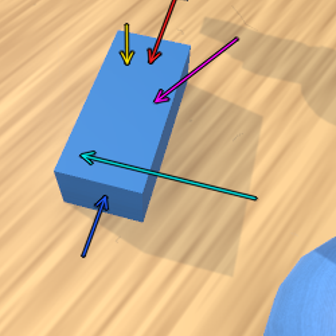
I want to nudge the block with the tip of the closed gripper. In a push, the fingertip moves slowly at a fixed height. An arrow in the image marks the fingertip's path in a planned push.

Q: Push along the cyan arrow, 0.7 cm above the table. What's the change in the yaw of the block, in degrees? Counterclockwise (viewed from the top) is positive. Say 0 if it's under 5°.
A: -58

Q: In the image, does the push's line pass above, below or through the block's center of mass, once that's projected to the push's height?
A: Below it

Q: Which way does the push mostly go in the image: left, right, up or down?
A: left

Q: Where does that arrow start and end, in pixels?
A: From (255, 198) to (82, 155)
